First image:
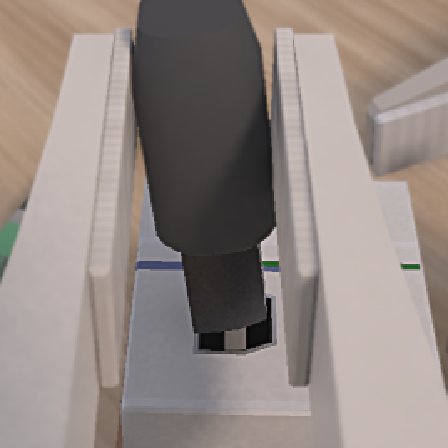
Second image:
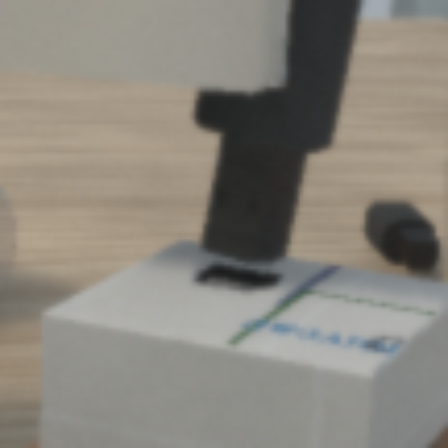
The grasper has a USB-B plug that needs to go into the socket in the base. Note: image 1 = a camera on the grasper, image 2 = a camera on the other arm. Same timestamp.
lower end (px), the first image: (230, 304)
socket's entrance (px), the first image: (235, 319)
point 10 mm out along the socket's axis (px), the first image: (237, 251)
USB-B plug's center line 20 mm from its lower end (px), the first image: (207, 142)
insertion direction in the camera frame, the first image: [0.00, 0.81, 0.59]
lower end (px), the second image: (238, 253)
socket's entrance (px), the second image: (236, 278)
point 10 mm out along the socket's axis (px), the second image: (241, 182)
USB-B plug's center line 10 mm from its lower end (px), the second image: (257, 157)
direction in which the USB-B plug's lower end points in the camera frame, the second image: [-0.20, 0.94, 0.29]
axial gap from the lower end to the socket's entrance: 2.5 mm
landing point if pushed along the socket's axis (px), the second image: (237, 276)
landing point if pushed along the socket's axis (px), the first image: (229, 320)
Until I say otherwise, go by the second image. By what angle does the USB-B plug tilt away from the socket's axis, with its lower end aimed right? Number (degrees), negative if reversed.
-8
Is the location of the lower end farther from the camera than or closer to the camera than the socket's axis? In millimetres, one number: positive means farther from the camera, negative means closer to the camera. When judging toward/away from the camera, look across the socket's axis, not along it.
+0.6
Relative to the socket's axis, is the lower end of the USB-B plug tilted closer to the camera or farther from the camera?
closer
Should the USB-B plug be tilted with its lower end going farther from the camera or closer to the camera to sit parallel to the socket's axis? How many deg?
4° farther
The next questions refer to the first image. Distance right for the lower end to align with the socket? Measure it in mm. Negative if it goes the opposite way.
+0.6
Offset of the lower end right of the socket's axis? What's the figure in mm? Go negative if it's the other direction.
-0.6
